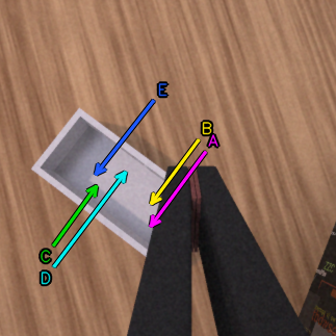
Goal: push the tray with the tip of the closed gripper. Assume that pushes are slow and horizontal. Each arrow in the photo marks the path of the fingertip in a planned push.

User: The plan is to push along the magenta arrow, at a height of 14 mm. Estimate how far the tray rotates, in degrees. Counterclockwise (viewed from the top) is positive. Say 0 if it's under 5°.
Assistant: -45
